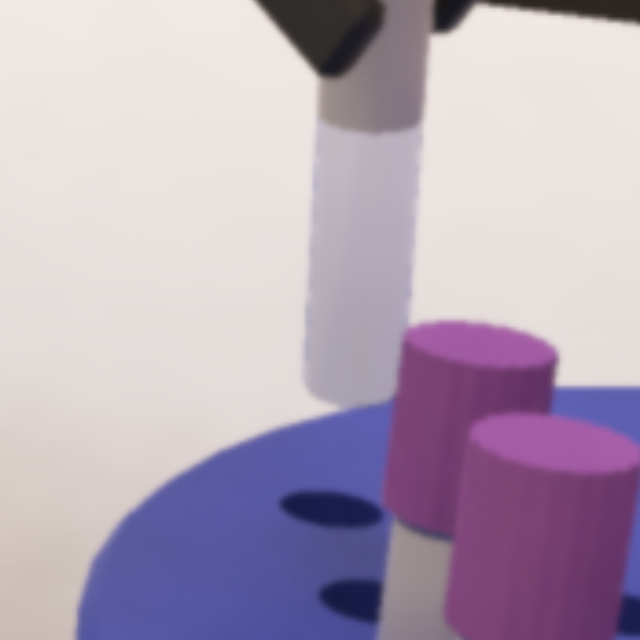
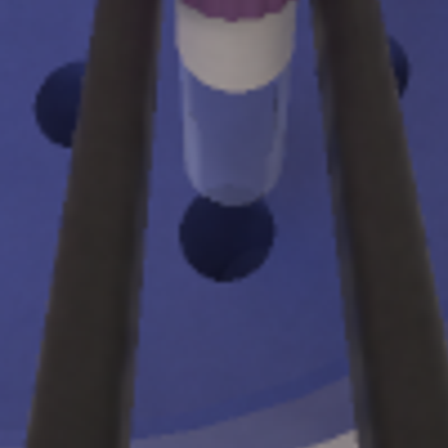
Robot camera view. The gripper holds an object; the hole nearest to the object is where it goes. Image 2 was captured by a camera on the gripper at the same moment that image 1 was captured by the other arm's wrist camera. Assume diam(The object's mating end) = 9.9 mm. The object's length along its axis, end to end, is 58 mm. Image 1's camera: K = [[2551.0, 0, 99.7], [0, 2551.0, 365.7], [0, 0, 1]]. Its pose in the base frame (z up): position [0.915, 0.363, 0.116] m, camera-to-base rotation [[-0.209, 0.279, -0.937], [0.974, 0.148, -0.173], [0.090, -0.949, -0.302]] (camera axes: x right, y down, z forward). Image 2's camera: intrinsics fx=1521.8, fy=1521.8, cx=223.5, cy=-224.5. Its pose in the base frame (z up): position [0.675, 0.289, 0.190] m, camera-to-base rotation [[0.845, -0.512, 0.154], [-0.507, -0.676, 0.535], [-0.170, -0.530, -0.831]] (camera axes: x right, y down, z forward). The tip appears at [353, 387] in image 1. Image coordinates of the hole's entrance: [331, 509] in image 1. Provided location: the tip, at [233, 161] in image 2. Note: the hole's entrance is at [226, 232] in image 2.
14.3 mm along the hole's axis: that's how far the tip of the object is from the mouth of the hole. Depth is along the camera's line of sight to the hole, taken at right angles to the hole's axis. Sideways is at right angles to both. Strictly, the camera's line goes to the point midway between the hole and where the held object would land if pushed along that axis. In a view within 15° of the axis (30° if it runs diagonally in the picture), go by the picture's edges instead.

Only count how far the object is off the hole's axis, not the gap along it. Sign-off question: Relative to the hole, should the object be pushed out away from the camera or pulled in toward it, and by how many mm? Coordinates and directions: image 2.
In toward the camera, 1.1 mm

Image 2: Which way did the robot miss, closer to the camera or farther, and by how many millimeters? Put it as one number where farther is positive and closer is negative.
+1.1 mm

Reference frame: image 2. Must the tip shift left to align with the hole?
yes

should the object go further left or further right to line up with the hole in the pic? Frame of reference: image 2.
further left

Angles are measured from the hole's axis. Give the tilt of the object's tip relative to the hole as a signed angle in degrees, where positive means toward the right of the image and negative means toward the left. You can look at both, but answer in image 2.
-10°

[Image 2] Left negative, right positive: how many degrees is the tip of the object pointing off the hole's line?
-10°

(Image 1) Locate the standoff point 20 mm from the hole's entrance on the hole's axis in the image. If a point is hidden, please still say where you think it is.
[355, 318]

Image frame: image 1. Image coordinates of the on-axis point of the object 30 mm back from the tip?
[371, 95]

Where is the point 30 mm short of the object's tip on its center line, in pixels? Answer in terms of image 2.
[235, 27]

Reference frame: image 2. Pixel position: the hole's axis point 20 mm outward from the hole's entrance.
[191, 174]

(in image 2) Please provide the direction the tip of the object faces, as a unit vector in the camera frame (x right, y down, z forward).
[0.00, 0.58, 0.81]

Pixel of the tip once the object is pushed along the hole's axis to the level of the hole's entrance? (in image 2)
[255, 203]

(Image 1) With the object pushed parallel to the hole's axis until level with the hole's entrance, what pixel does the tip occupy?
[335, 524]
